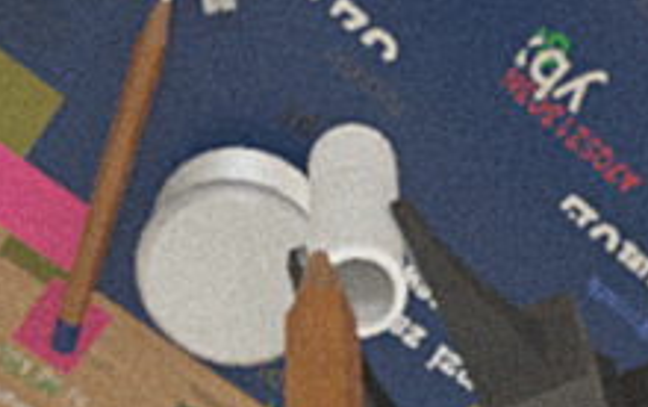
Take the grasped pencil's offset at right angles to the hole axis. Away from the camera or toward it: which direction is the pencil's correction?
Away from the camera.
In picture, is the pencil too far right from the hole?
No
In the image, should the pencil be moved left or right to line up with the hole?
Right
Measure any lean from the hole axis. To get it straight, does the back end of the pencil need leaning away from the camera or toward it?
Toward the camera
